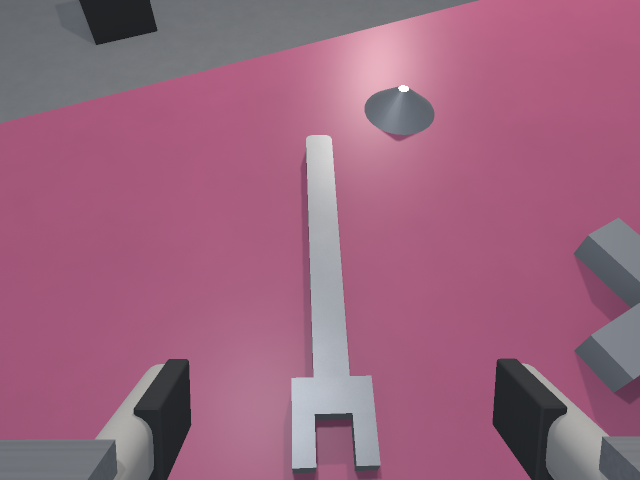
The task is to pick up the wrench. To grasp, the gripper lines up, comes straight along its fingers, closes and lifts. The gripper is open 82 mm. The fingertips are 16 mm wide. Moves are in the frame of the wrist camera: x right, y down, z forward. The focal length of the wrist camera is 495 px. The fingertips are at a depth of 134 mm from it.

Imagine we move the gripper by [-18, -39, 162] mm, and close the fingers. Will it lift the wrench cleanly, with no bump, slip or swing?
No

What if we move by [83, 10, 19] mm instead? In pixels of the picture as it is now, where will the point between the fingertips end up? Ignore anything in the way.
[608, 404]

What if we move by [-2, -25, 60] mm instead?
[331, 281]

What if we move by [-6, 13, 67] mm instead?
[320, 374]

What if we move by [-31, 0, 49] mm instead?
[253, 351]
